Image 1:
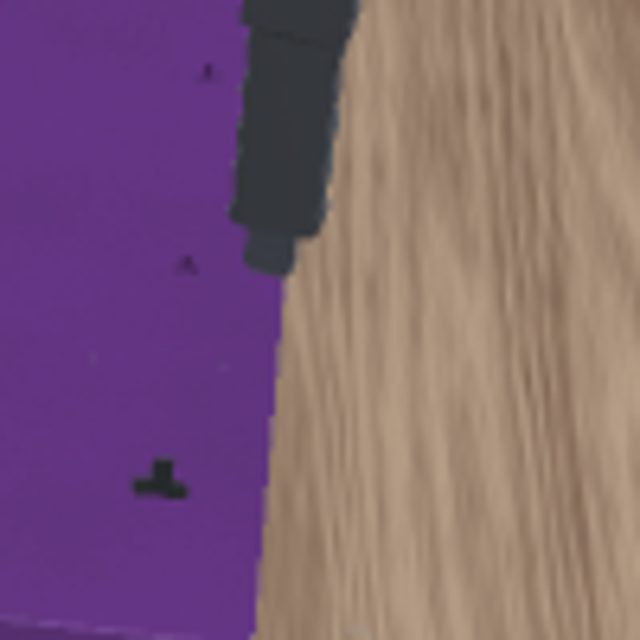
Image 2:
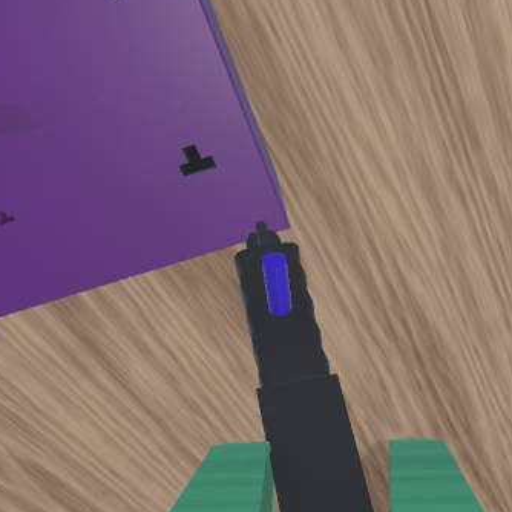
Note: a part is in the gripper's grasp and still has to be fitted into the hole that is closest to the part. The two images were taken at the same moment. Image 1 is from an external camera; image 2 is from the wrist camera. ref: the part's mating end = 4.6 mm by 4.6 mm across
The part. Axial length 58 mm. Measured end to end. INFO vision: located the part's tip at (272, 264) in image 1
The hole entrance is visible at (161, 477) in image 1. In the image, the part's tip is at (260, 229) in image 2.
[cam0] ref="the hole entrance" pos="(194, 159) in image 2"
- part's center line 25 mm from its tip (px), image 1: (296, 49)
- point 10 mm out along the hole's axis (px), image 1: (169, 397)
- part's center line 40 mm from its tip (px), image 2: (317, 475)
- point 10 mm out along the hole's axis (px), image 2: (202, 203)
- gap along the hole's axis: 23.4 mm
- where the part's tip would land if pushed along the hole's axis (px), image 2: (235, 120)
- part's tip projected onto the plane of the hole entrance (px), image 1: (251, 452)
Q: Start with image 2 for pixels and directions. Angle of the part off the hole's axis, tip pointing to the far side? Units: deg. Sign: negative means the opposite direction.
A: 0
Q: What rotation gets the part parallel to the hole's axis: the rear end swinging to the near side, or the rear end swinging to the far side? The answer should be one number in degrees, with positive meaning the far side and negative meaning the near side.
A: 0
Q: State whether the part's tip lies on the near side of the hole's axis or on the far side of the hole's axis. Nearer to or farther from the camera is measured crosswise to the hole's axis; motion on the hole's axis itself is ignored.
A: near side
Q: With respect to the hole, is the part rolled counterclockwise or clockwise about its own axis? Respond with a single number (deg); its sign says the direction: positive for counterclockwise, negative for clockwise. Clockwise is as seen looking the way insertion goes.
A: -11
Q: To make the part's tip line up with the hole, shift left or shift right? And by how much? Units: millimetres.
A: left, 7.2 mm
